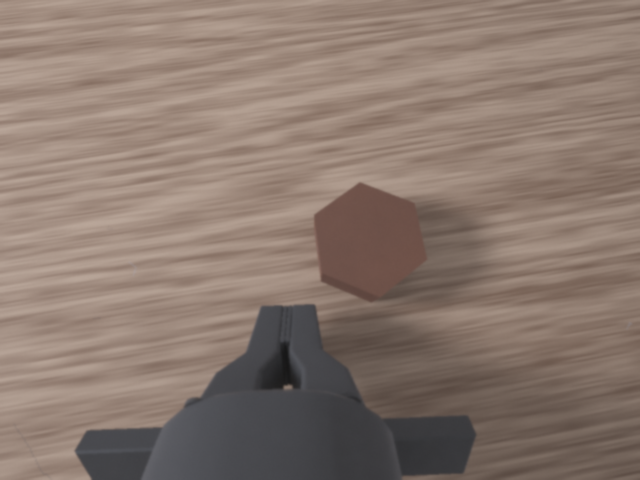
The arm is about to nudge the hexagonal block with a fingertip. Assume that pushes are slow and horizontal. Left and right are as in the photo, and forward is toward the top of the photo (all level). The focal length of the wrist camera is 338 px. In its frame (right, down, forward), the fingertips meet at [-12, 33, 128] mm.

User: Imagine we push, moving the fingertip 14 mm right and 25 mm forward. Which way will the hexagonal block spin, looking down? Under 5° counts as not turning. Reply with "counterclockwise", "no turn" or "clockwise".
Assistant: clockwise
